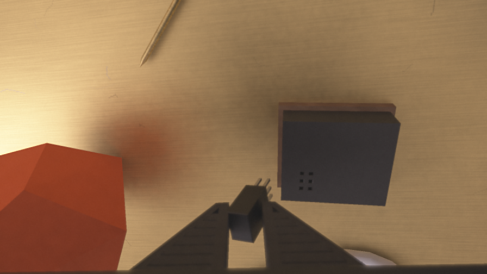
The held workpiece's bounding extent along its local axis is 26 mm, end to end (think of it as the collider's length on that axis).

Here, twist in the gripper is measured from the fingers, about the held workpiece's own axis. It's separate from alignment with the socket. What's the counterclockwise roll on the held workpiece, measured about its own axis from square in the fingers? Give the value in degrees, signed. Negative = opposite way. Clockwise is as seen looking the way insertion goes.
9
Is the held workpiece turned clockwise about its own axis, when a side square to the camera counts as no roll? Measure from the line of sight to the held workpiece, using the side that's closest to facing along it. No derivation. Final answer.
No
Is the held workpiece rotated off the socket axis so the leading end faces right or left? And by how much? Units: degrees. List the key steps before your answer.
Leading end at [266, 186]
20 mm back along its center line: [246, 217]
If it were straight, that would be at [262, 219]
The difference has a component of 16.2 px left
At about 2.93 px/mm, that's 16.2 / 2.93 = 5.5 mm
Its back end leans asin(5.5 / 20) = 16° that way, so its leading end points right
Final answer: 16° right
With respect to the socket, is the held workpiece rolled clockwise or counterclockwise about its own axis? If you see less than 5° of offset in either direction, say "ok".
Counterclockwise
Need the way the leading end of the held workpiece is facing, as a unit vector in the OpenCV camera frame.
[0.41, -0.38, 0.83]
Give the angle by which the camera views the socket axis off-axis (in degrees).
32
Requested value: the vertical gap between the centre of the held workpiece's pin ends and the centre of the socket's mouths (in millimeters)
5.5
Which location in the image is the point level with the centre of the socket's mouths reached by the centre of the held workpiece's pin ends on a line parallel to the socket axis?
[266, 179]
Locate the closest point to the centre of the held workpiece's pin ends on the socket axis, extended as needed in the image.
[306, 188]
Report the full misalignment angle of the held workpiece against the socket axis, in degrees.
16
